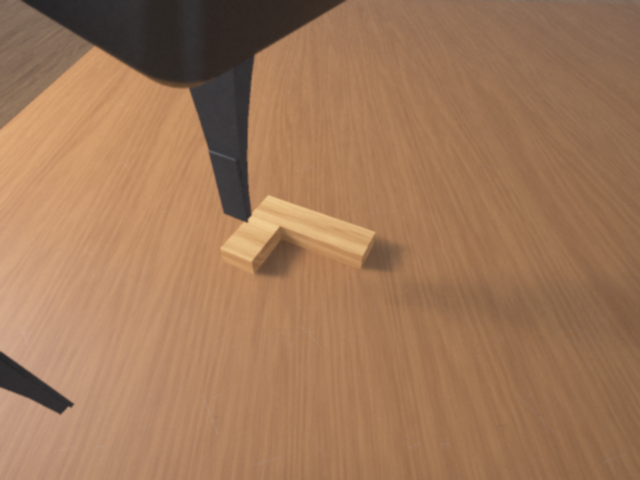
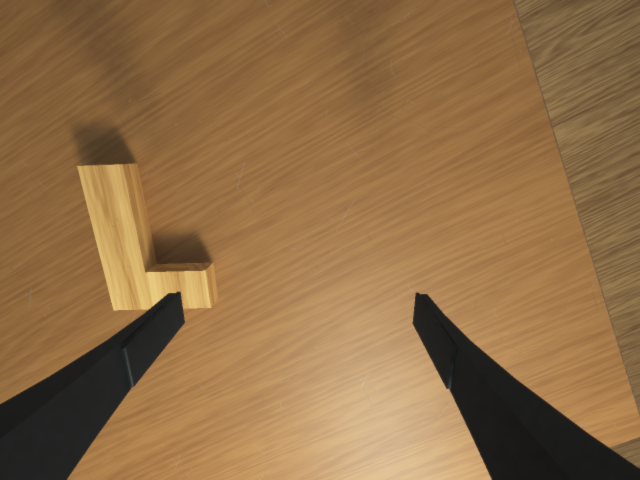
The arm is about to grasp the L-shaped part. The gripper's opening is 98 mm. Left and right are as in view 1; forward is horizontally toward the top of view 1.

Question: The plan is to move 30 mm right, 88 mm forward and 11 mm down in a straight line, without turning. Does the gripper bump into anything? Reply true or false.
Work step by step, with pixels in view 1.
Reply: Path of the gripper's tip: (164, 289) to (261, 181)
Height above the table: 51 mm to 40 mm
Nothing is in the way.
Answer: false
